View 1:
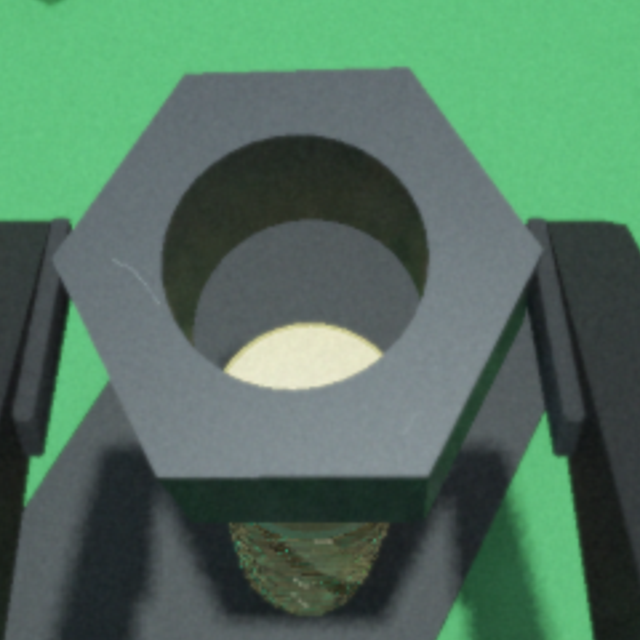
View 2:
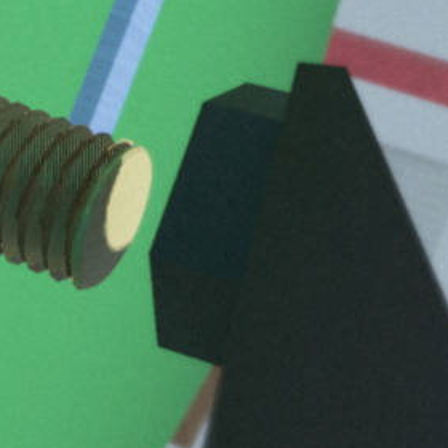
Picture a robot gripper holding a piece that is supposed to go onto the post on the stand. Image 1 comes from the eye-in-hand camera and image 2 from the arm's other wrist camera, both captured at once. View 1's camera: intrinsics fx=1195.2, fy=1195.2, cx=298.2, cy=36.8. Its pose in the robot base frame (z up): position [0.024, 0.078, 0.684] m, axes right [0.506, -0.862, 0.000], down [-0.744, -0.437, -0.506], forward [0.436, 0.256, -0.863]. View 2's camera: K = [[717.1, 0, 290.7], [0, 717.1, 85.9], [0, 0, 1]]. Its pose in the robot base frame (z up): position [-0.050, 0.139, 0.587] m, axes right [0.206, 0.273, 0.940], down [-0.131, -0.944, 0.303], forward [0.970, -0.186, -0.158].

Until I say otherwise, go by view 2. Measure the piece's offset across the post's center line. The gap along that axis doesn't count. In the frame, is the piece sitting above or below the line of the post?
Above

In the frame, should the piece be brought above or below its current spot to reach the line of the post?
Below

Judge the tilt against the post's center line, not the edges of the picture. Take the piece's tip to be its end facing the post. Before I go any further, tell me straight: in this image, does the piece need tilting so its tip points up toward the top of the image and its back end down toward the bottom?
Yes

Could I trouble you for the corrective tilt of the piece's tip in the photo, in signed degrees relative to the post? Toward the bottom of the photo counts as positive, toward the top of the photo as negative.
-4°

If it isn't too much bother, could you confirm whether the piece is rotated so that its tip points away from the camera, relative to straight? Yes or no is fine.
Yes

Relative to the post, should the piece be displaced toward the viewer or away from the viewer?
Toward the viewer

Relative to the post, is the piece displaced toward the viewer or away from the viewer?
Away from the viewer

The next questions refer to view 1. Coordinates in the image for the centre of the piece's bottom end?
(308, 327)

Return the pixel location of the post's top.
(310, 425)

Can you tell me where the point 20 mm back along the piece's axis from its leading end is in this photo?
(294, 255)

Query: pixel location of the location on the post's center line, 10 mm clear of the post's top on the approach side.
(311, 403)

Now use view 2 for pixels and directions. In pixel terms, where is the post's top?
(119, 218)

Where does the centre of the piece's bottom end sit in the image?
(203, 205)

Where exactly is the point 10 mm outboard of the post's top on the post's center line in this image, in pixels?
(178, 240)

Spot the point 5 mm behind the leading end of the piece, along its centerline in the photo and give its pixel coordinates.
(232, 213)

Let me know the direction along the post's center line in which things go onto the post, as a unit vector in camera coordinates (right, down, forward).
[-0.94, -0.30, 0.16]

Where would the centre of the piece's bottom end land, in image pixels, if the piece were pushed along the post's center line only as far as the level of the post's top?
(142, 183)

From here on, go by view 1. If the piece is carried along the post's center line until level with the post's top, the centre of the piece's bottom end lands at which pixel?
(307, 356)

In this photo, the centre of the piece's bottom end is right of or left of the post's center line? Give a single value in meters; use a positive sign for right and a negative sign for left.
-0.0003
